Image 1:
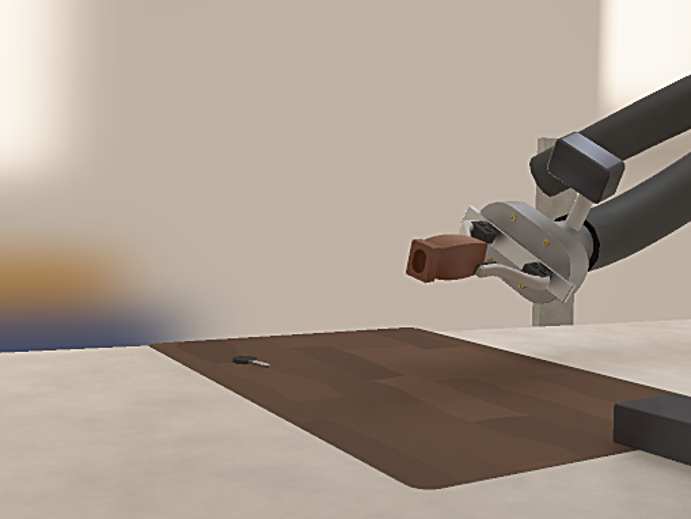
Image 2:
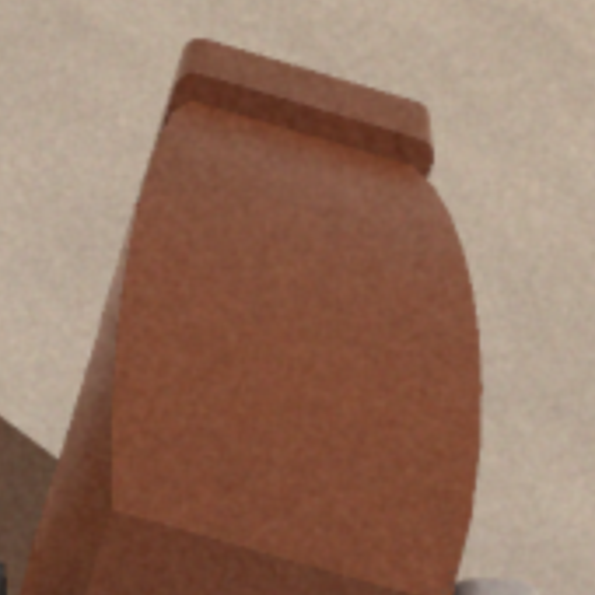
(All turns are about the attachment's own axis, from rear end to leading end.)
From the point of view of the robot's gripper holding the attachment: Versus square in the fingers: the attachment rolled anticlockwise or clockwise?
Clockwise
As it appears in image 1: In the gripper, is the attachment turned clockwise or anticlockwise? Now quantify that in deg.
Anticlockwise, 17 degrees
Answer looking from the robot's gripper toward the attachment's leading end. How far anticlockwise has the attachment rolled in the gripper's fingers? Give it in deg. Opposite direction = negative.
-17
